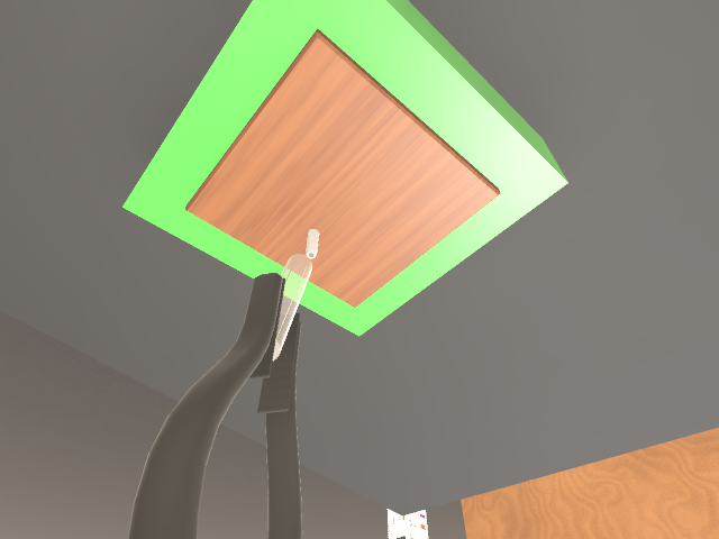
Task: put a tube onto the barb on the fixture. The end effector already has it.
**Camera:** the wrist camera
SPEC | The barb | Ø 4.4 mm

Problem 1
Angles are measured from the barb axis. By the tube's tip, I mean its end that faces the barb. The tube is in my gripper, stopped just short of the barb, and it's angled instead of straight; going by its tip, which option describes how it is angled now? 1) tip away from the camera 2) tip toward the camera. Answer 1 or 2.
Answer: 1
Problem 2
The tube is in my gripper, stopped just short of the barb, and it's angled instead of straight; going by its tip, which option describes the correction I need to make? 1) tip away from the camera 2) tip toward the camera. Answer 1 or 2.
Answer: 2
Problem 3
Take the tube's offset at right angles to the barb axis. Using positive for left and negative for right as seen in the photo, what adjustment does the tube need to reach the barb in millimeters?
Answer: -3.4 mm
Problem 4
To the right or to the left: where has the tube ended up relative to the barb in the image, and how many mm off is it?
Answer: To the left, 3.4 mm
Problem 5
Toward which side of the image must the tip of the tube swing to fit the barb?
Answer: Left
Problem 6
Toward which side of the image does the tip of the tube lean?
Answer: Right
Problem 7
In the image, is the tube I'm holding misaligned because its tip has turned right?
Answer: Yes
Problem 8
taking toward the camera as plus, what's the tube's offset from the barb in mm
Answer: -1.8 mm
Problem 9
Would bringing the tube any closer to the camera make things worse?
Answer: No
